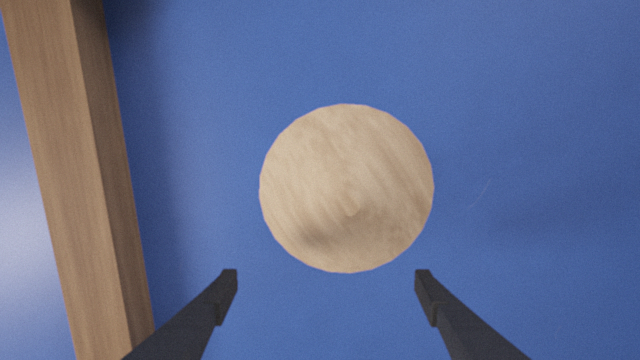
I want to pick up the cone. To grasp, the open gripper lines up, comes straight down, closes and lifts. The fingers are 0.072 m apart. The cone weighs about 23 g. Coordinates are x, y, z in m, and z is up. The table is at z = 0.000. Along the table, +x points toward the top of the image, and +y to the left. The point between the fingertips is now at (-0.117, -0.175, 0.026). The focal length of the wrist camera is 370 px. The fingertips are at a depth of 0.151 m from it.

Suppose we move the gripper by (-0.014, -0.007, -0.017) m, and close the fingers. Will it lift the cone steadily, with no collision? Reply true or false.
false

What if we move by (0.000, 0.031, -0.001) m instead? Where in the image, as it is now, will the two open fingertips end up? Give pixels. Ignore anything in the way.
(164, 278) and (338, 278)

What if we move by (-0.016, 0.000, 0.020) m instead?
(227, 346) and (424, 347)

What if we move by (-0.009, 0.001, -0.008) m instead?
(240, 289) and (405, 290)

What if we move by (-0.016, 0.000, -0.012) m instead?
(246, 299) and (406, 300)

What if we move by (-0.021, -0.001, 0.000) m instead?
(242, 325) and (413, 326)

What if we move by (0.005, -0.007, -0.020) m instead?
(261, 248) and (418, 248)
